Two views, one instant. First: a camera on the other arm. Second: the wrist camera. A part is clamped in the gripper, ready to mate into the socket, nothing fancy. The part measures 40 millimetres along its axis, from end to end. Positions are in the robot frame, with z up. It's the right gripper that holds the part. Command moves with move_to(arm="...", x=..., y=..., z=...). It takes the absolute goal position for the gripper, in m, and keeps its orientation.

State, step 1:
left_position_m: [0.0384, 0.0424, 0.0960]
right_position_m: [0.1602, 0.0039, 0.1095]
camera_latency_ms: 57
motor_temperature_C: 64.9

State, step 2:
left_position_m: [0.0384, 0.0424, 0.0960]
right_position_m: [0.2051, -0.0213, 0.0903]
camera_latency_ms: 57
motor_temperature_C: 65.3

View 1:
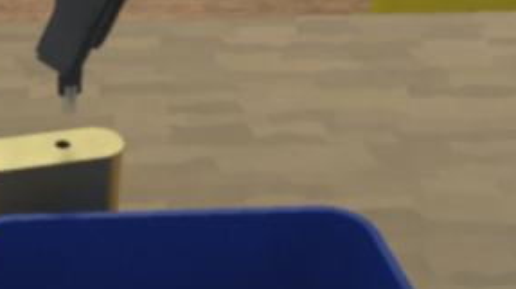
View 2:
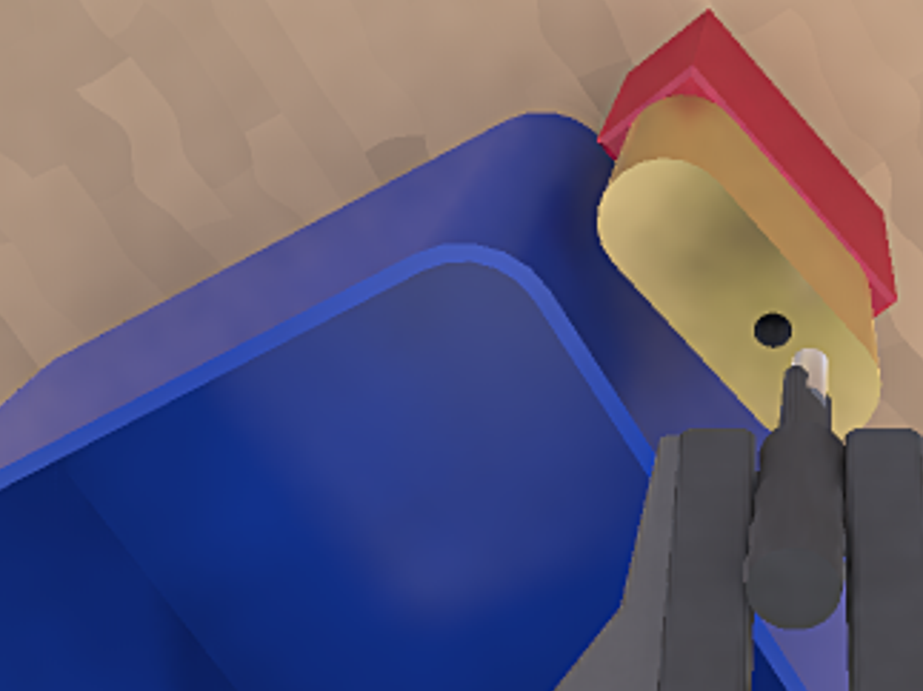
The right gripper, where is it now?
[0.2051, -0.0213, 0.0903]
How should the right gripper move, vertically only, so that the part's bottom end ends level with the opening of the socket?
move_to(arm="right", x=0.2051, y=-0.0213, z=0.0819)
